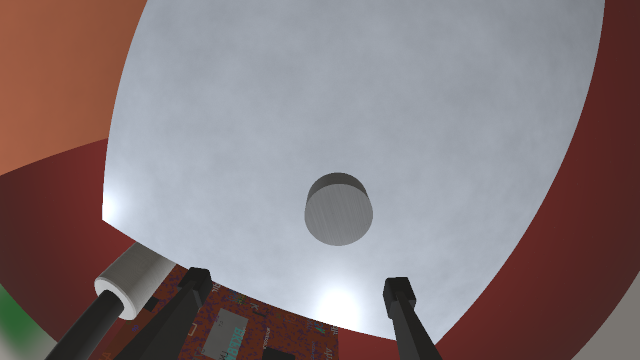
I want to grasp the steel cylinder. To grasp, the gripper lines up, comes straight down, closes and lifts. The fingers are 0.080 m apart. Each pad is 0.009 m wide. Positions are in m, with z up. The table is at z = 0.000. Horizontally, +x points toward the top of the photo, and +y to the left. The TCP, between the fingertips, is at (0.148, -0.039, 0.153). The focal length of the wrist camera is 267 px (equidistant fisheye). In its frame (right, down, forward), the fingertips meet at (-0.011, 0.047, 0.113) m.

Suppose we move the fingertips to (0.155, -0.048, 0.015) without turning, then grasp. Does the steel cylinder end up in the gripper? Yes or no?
No
